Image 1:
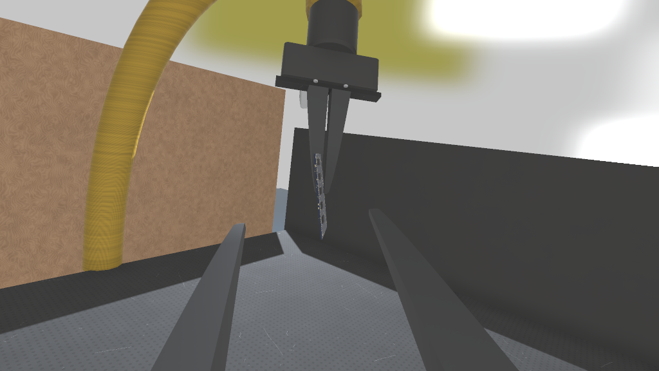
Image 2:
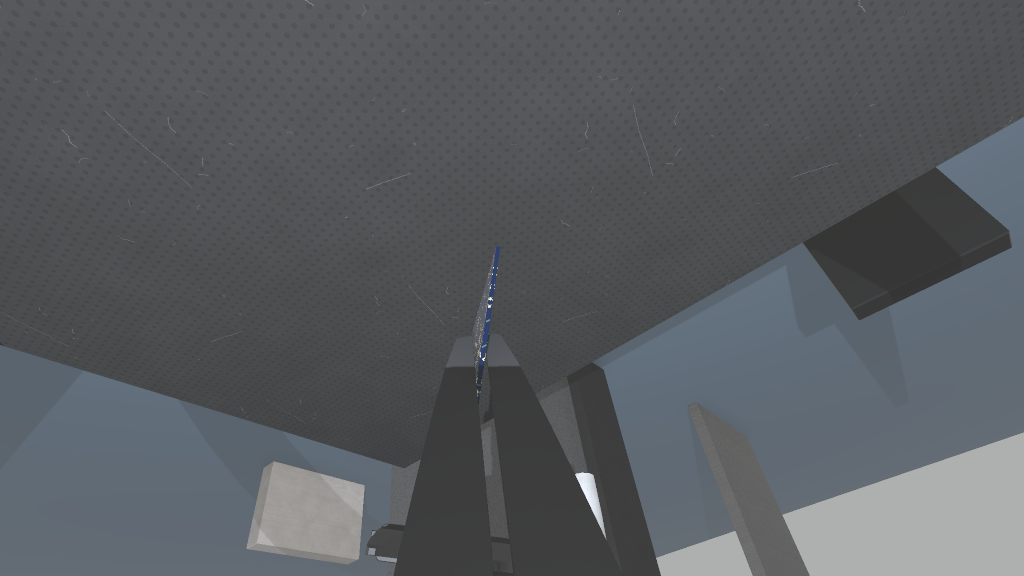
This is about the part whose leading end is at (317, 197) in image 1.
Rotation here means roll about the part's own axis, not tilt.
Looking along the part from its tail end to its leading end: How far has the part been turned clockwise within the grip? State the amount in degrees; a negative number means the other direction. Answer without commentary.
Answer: 11.4

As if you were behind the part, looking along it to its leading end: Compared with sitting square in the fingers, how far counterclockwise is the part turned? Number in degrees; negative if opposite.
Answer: -11.4

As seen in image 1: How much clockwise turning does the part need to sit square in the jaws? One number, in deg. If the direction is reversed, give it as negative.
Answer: 11.4

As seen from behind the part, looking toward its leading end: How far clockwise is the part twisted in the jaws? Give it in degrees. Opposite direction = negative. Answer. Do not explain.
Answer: 11.4

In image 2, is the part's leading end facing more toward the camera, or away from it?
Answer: Away
